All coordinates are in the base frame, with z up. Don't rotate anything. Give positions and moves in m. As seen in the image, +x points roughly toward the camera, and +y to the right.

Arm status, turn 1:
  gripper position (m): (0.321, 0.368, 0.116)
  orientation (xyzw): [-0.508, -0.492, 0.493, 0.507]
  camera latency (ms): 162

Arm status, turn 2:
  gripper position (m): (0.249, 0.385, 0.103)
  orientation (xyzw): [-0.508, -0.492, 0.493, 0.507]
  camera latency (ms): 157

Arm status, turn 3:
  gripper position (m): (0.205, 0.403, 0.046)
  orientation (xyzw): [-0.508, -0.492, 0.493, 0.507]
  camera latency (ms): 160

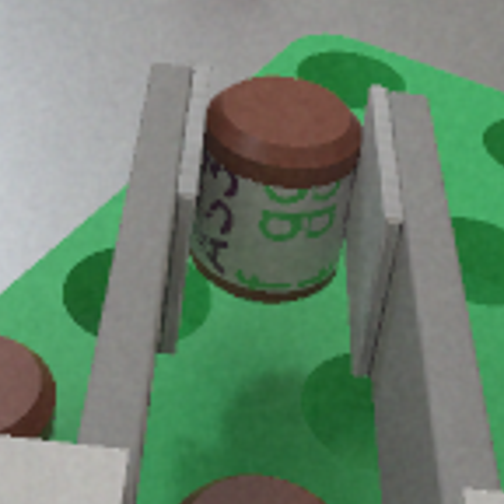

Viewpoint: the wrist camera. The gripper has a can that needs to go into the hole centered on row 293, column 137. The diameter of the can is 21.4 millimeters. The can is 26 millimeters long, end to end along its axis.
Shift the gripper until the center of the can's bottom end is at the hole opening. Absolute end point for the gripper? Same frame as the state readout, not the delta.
(0.198, 0.386, 0.033)
